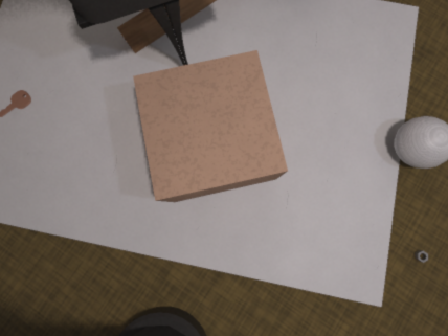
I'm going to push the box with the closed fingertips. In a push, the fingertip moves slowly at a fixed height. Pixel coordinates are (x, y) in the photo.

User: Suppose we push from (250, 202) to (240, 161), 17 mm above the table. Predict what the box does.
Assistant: It slides, and turns counterclockwise by about 10° (seen from above).
